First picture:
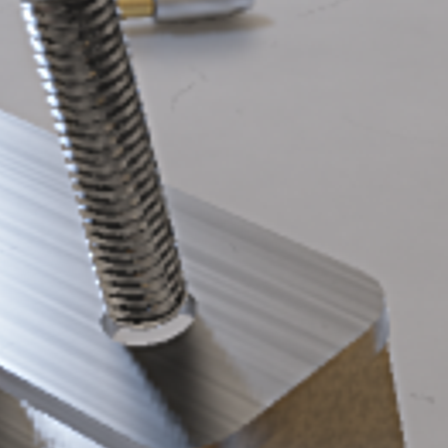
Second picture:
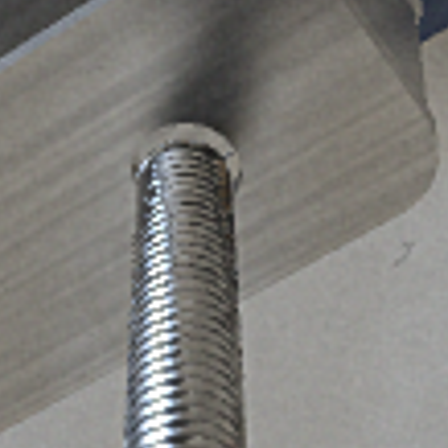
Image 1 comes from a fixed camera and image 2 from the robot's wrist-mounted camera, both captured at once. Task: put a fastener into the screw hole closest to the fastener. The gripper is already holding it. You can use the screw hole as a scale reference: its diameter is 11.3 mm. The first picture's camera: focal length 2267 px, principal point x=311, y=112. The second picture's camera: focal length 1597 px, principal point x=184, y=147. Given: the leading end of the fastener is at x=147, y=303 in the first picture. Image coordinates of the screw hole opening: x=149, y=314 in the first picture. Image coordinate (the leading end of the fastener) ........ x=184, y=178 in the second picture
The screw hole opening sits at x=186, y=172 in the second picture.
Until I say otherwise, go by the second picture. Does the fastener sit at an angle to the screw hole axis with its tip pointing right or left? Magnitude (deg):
5 deg left
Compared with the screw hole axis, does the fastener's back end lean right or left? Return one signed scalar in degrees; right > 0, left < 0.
+5
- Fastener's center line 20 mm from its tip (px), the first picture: x=112, y=168
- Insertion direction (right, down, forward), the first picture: [0.15, 0.84, 0.52]
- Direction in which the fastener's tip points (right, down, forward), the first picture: [0.15, 0.79, 0.59]
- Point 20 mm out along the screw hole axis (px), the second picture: x=169, y=278
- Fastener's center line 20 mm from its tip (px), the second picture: x=184, y=288
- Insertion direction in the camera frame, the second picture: [0.08, -0.48, 0.88]
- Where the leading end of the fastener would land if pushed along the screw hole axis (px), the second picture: x=186, y=171
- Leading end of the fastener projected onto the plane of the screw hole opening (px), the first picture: x=150, y=314
